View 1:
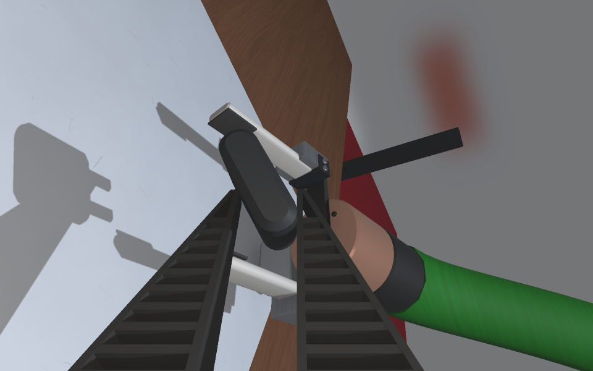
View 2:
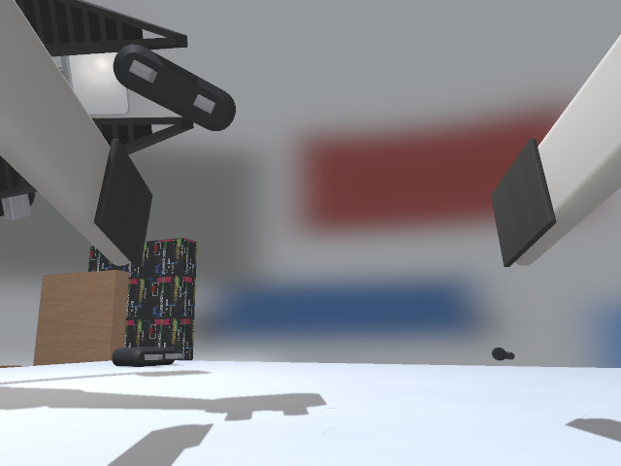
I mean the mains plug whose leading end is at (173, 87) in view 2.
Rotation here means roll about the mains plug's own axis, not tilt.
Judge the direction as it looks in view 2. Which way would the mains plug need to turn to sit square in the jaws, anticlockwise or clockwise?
anticlockwise
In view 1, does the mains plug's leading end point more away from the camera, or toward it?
away
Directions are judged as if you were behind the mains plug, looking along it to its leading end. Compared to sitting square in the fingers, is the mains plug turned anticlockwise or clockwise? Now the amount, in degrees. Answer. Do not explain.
anticlockwise, 29°
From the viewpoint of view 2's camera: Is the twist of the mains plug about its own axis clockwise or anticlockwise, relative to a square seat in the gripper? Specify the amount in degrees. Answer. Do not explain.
clockwise, 29°
